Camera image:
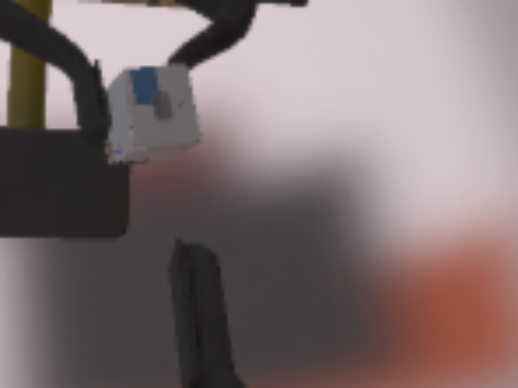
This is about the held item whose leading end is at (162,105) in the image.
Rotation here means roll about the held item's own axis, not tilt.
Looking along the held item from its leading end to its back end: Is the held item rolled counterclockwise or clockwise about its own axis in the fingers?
Counterclockwise

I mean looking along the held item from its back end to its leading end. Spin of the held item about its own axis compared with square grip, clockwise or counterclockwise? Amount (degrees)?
Clockwise, 8°
